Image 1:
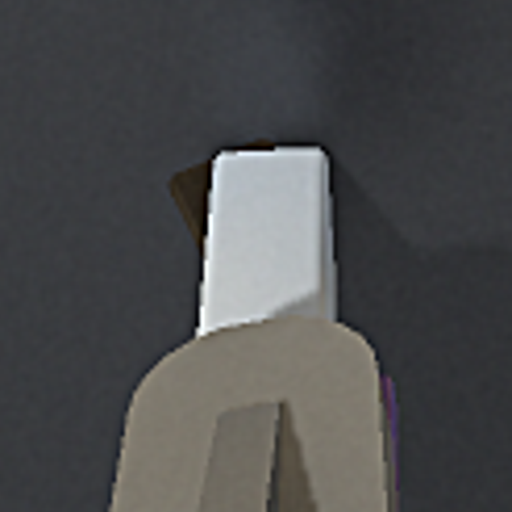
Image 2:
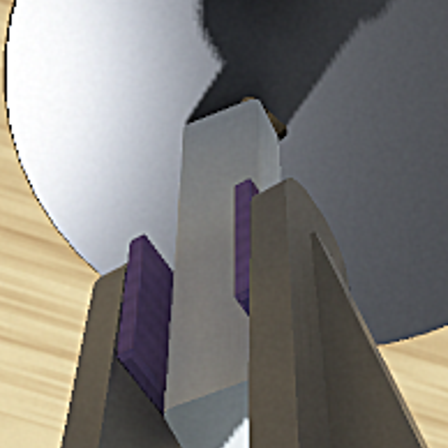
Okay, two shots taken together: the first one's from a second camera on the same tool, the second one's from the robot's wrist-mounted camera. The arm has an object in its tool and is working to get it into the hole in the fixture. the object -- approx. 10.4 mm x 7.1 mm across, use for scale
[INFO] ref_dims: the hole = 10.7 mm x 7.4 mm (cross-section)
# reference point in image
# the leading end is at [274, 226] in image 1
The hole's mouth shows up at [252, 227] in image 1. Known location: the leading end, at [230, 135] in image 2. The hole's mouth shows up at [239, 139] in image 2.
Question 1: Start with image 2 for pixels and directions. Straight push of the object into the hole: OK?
Not yet. Turn the object 20.8° anticlockwise, as seen from its back end. Shift the object 1.1 mm to the right and 1.1 mm further from the camera. Then guide it straight in.

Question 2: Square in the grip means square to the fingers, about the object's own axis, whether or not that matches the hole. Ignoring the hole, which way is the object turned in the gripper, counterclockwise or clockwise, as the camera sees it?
It's turned clockwise in the gripper.

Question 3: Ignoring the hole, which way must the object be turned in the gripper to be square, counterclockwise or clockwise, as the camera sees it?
It must be turned counterclockwise in the gripper.
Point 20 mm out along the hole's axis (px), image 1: [240, 422]
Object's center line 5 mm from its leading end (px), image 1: [272, 270]
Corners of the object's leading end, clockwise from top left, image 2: [180, 127], [257, 96], [280, 143], [204, 172]
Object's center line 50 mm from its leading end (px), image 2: [229, 396]
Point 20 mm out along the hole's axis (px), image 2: [240, 226]
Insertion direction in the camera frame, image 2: [0.01, -0.41, 0.91]
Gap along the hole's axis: 0.9 mm
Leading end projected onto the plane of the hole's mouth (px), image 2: [230, 131]
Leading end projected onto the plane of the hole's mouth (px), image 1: [275, 218]
